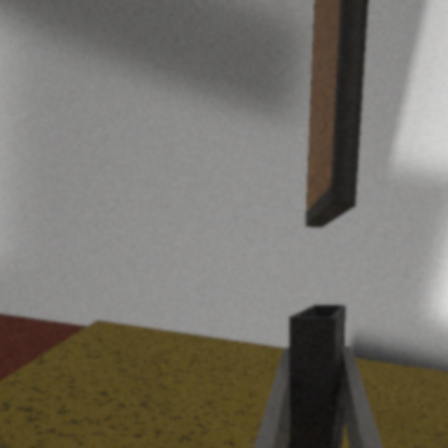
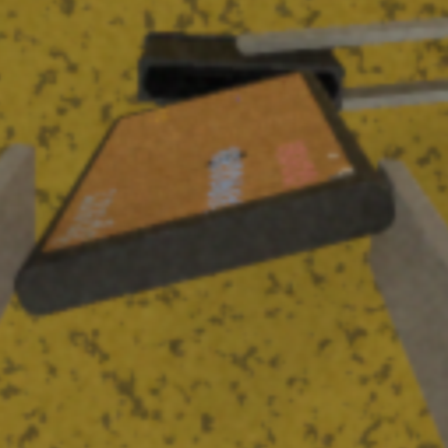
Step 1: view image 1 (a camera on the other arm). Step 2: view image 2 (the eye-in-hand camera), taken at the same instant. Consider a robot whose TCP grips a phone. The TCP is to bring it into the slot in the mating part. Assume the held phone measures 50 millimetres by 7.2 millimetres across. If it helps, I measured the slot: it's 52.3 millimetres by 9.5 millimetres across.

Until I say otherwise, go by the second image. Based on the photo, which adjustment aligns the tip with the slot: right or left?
Right

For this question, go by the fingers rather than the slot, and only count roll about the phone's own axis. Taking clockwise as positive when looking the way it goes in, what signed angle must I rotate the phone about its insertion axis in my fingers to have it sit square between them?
17°

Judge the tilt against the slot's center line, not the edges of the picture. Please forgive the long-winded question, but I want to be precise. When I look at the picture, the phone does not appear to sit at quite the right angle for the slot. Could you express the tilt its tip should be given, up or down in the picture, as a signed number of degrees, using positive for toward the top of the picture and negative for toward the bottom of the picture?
+2°

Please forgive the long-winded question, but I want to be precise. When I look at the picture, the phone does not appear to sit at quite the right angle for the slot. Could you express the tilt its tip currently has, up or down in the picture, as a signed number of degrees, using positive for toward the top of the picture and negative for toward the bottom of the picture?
-2°

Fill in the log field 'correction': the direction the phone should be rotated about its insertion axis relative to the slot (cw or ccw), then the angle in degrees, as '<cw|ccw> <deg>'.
cw 17

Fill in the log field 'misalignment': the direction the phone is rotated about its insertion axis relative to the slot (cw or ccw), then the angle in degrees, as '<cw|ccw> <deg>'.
ccw 17
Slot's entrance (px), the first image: (322, 310)
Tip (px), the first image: (326, 218)
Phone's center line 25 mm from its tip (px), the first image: (330, 135)
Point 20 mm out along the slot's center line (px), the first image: (323, 246)
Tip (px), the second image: (213, 107)
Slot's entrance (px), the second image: (240, 85)
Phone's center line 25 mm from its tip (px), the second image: (212, 127)
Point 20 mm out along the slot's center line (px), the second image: (242, 100)
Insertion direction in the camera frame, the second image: [-0.01, -0.28, 0.96]
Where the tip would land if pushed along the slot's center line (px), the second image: (214, 83)
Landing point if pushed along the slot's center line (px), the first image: (325, 308)

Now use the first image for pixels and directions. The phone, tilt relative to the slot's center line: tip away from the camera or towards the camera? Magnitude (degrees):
0°

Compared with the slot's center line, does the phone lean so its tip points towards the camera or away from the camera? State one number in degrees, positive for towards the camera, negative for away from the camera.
0
